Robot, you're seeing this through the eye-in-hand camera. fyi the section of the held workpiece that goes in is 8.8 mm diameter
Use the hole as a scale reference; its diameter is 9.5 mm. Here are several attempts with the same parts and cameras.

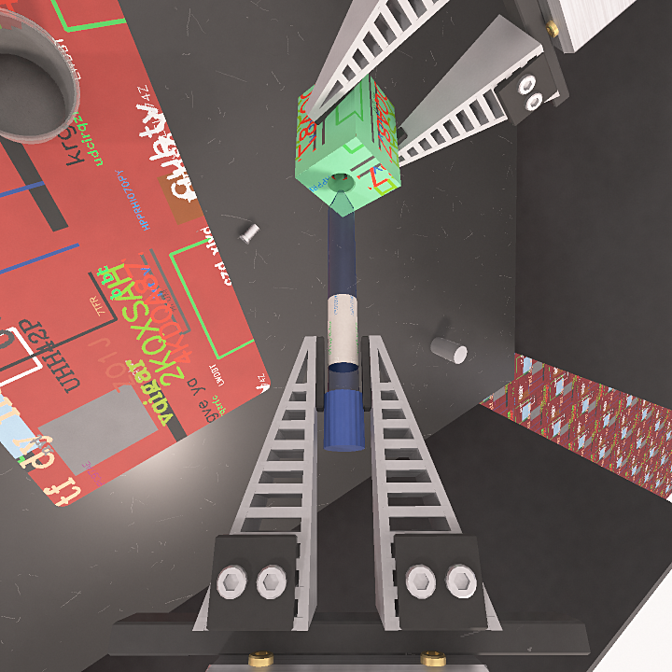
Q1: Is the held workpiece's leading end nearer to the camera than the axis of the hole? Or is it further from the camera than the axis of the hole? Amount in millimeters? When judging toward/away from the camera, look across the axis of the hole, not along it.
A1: 0 mm

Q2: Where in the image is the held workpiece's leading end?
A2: (340,192)

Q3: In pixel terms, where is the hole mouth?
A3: (340,184)

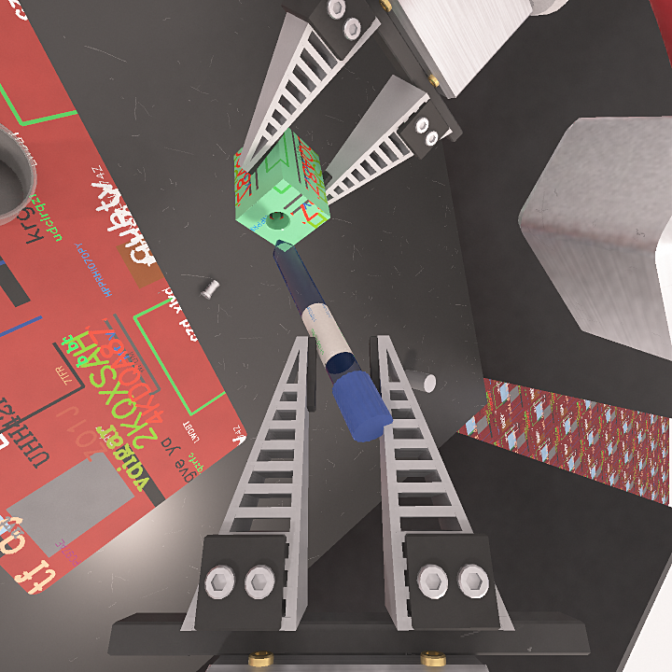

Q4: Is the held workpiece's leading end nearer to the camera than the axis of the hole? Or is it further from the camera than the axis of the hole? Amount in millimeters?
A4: nearer, 1 mm

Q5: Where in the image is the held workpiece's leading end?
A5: (278,242)

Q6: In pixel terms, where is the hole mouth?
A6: (277,221)

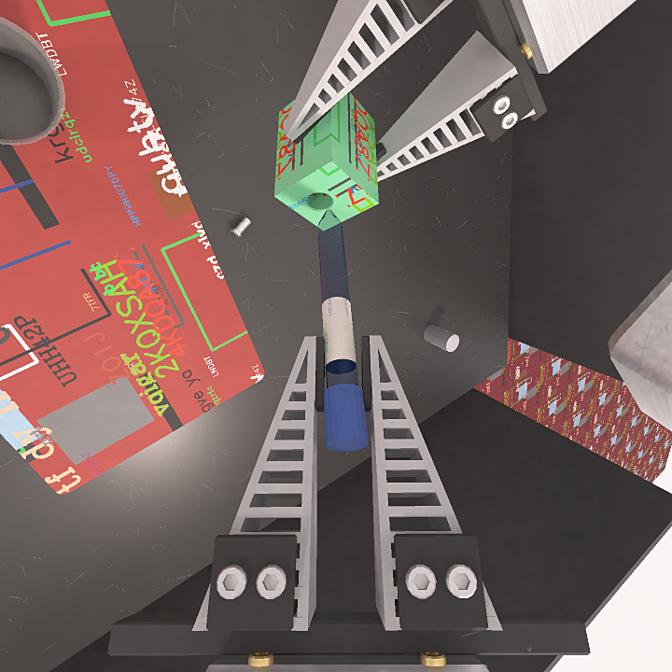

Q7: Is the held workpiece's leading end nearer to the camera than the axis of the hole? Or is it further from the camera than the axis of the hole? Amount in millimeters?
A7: further, 3 mm

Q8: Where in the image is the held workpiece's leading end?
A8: (328,211)

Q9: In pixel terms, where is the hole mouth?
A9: (319,202)

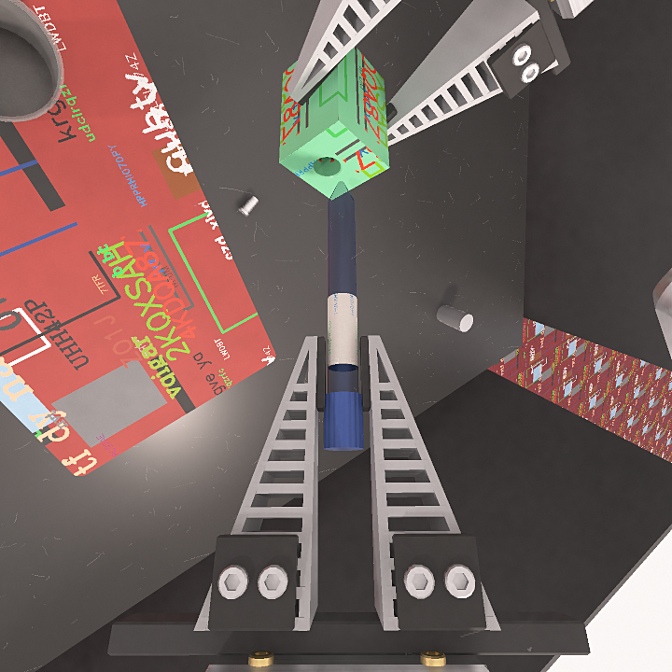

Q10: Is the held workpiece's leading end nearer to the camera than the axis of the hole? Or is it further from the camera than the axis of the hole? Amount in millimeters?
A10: further, 1 mm

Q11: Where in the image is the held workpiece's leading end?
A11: (341,183)

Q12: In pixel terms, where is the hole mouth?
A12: (327,167)

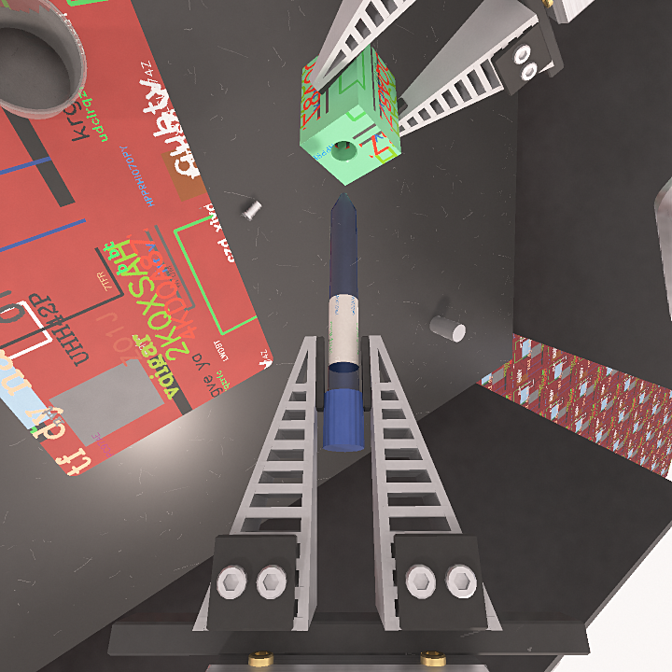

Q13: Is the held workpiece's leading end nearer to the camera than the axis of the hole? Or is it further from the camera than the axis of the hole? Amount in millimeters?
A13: 0 mm

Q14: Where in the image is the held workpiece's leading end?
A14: (343,195)

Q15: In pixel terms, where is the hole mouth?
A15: (343,152)

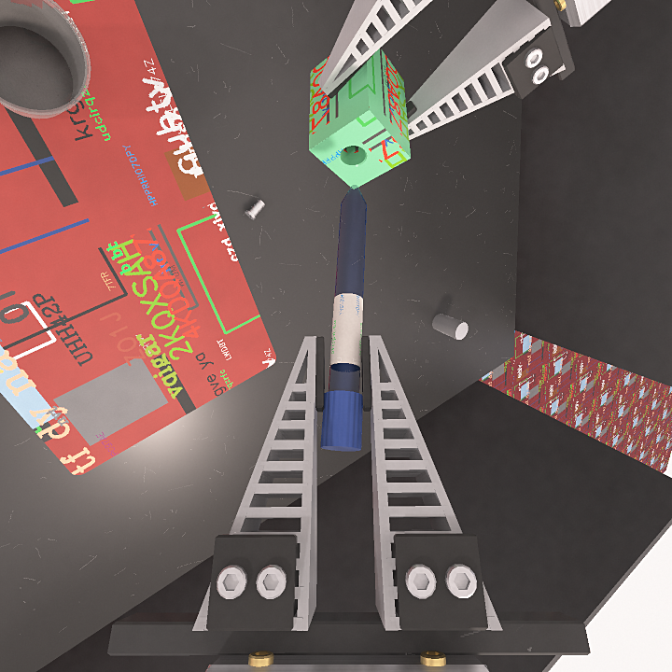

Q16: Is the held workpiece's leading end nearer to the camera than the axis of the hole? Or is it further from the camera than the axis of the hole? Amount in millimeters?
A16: nearer, 4 mm

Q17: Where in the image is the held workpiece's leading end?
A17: (354,186)

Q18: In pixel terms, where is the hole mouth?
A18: (352,156)

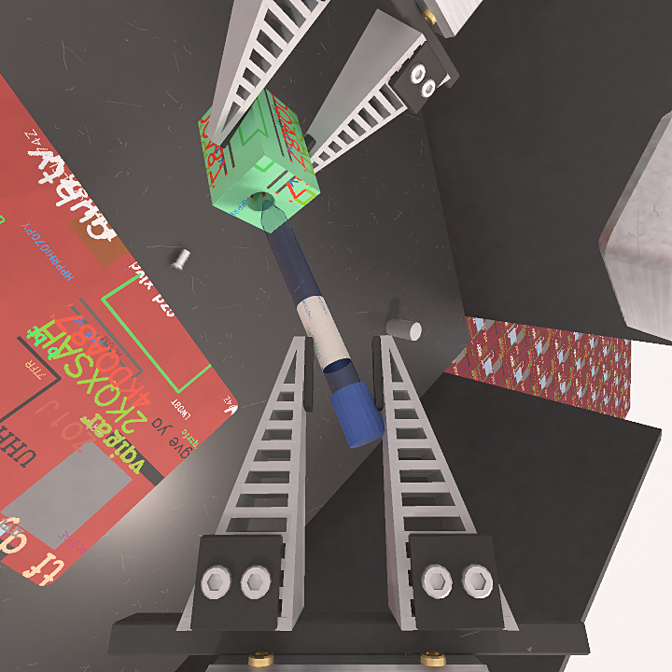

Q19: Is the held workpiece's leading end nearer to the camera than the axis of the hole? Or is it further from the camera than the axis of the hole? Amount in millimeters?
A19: nearer, 1 mm

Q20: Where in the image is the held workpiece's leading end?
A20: (265,201)

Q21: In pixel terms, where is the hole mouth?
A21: (260,202)
